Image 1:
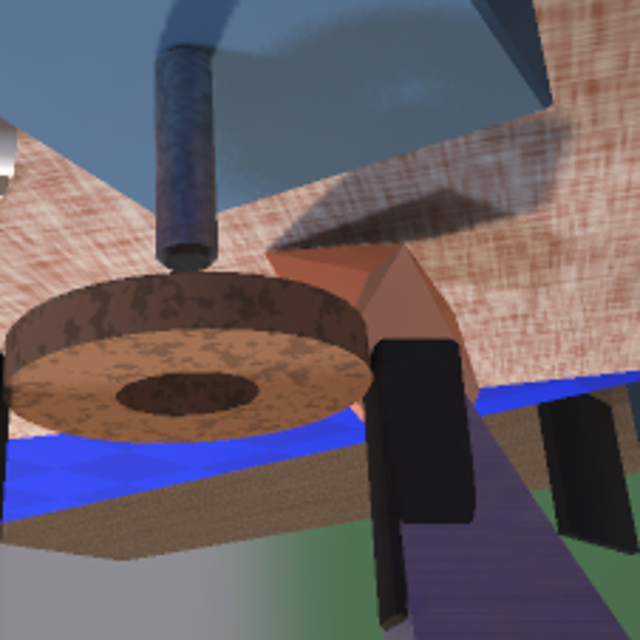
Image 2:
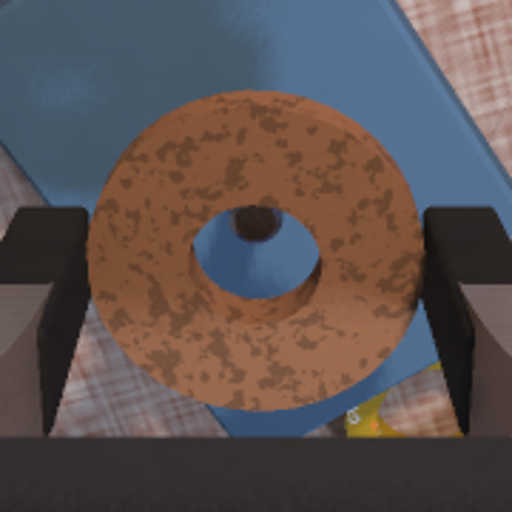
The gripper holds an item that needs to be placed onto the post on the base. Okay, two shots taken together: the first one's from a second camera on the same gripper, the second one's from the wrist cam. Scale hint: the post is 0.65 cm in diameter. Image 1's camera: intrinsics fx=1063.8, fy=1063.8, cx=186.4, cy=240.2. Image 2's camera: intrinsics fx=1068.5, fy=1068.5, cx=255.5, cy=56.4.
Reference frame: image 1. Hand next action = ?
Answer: It's lined up and straight, so slide it straight on.
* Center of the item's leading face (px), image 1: (185, 343)
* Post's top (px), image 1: (187, 263)
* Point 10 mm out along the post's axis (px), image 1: (189, 355)
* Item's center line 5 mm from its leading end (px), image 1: (188, 390)
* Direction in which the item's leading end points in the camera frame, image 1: [-0.04, -0.90, 0.43]
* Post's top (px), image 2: (255, 222)
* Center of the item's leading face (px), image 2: (256, 242)
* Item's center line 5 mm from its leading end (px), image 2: (254, 264)
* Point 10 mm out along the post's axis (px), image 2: (253, 262)
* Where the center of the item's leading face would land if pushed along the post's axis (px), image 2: (258, 210)
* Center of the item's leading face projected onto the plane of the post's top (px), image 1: (184, 269)
